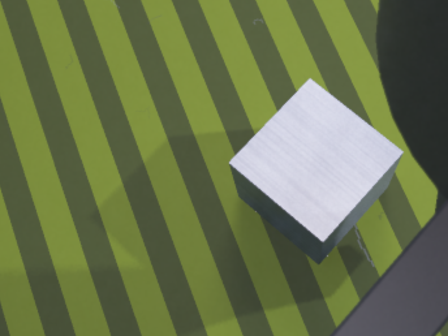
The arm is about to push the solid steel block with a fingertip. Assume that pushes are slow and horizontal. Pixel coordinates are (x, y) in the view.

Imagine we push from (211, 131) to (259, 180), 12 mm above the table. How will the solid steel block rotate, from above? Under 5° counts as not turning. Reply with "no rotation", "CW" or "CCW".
CCW
